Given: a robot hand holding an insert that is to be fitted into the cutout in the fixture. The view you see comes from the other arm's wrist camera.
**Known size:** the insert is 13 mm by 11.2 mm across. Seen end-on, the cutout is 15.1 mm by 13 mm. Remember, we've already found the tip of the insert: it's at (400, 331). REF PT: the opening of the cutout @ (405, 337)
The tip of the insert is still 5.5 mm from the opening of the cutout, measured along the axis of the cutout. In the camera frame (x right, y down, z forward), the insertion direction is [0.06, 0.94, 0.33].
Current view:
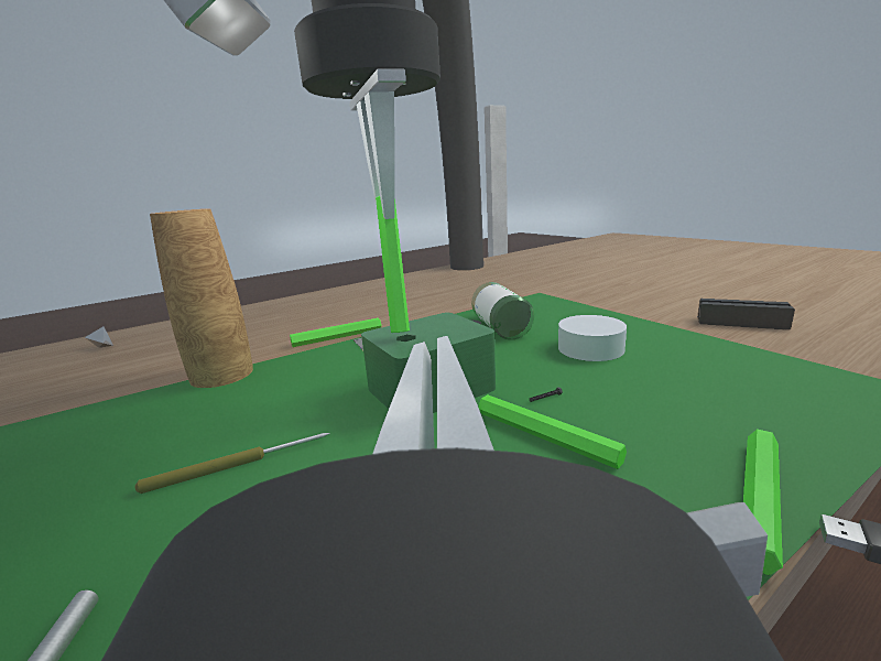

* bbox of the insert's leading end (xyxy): [392, 330, 408, 332]
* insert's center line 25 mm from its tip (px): (396, 294)
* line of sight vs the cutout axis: 70 deg
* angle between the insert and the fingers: 16 deg
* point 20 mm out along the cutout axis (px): (403, 309)
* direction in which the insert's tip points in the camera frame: [0.11, 0.99, 0.06]
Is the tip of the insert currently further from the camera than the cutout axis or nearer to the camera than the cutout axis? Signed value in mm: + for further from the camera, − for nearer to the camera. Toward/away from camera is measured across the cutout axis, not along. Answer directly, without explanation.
-3
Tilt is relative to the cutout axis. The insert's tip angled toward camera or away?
toward
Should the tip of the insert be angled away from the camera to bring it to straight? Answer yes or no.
yes
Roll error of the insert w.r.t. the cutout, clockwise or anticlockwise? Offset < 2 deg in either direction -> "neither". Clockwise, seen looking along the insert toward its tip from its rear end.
clockwise
